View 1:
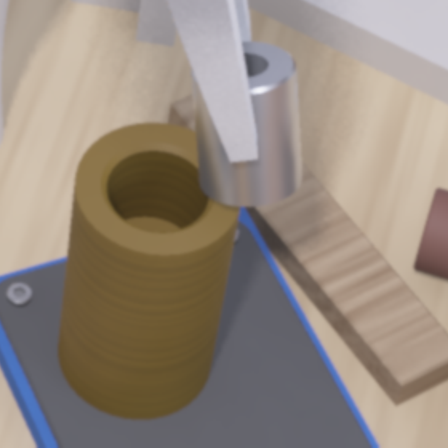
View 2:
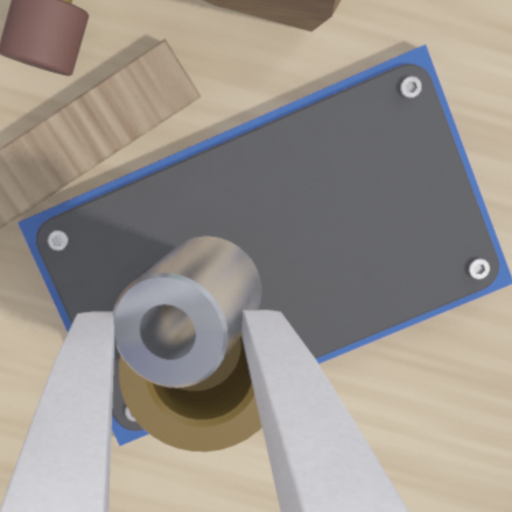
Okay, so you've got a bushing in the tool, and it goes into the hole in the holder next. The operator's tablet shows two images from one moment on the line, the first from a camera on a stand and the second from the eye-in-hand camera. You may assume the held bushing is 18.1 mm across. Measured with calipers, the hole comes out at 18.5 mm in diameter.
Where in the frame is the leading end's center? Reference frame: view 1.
(250, 179)
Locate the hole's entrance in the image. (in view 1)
(158, 187)
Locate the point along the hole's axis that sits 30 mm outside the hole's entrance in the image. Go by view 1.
(173, 80)
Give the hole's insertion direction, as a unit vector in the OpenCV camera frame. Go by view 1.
[0.02, 0.67, 0.74]
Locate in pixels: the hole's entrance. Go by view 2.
(202, 371)
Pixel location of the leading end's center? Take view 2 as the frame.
(209, 287)
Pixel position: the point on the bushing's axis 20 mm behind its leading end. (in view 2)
(174, 325)
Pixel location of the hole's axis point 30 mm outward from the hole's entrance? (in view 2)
(217, 420)
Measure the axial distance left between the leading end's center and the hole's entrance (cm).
0.5 cm
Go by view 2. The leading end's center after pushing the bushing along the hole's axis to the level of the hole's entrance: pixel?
(207, 283)
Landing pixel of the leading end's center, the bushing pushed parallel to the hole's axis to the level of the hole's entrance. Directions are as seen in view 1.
(247, 195)
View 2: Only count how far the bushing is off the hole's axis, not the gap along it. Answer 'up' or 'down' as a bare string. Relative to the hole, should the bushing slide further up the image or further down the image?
down
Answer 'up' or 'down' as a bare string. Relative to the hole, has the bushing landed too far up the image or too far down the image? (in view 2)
up
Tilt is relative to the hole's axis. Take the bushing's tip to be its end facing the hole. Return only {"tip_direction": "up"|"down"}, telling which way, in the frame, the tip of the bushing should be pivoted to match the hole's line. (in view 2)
{"tip_direction": "down"}
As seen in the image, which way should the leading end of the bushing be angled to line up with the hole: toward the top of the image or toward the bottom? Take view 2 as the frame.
bottom
